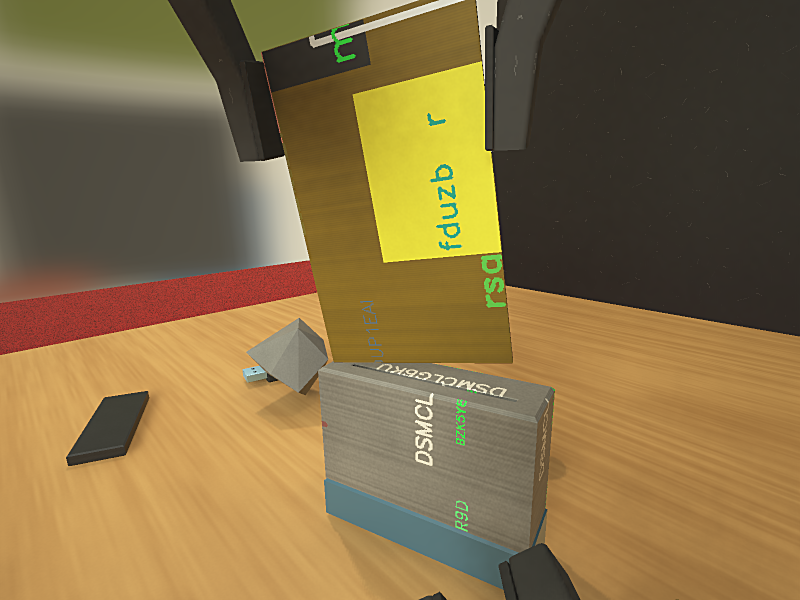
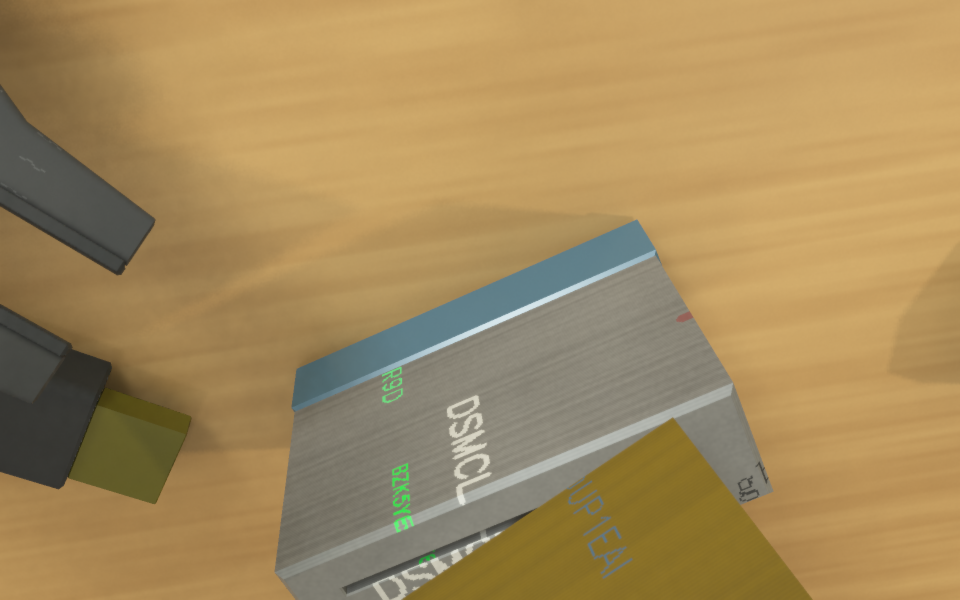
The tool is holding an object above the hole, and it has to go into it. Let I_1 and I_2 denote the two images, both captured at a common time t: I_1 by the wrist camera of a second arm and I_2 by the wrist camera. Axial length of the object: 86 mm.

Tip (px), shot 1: [416, 362]
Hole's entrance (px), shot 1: [426, 380]
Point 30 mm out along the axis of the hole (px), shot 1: [426, 283]
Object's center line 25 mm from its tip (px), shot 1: [401, 278]
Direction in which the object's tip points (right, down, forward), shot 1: [0.16, 0.94, 0.29]
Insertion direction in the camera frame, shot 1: [0.02, 0.97, 0.26]
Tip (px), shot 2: [504, 532]
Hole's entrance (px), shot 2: [514, 522]
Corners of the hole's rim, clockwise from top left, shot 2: [347, 586], [685, 448], [688, 456], [351, 593]
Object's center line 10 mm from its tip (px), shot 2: [519, 578]
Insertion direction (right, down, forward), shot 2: [-0.10, -0.47, 0.88]
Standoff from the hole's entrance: 8.2 mm
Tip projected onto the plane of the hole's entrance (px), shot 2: [497, 492]
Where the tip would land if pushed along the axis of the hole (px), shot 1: [416, 388]
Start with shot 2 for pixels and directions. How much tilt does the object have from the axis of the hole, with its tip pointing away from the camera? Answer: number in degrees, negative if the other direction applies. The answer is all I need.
8
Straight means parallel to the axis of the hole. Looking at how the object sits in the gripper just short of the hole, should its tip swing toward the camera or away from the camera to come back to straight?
Its tip should swing 8° toward the camera.
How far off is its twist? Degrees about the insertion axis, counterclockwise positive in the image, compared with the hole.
+9
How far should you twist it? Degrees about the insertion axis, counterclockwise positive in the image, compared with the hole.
-9
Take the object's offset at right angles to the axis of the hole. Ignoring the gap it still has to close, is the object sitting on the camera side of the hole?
Yes
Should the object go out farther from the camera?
Yes
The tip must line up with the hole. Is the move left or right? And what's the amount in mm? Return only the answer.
1.6 mm right
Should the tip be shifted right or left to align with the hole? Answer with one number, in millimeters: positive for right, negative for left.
1.6
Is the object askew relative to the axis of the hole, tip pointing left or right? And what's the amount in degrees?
5 degrees left
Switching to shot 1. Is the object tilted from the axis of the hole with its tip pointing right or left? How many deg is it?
9 degrees right
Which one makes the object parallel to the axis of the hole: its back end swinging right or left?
Right
